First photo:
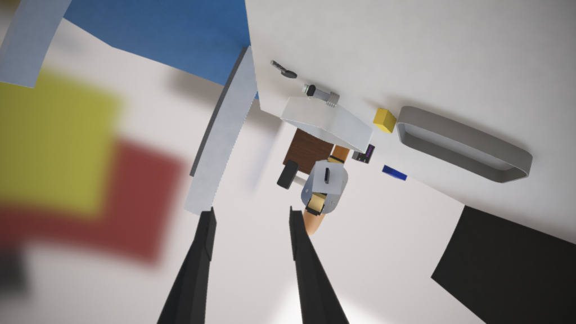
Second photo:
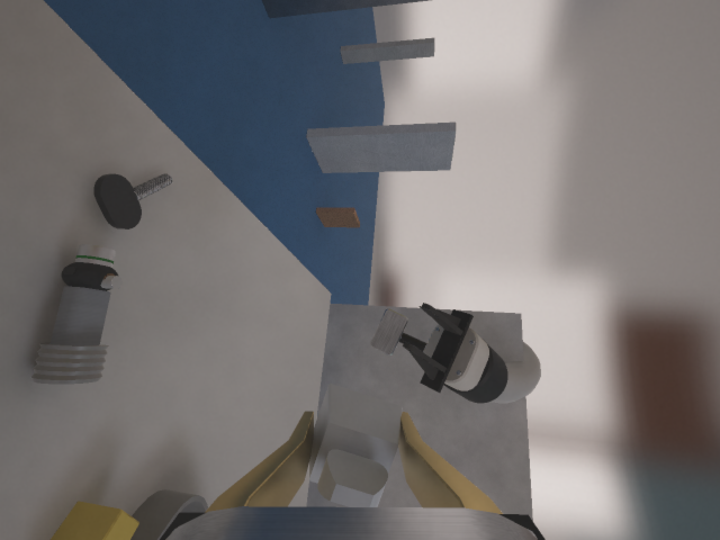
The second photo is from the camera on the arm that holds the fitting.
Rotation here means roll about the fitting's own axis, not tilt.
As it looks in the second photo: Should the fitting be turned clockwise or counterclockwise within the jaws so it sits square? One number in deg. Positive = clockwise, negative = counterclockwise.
-18
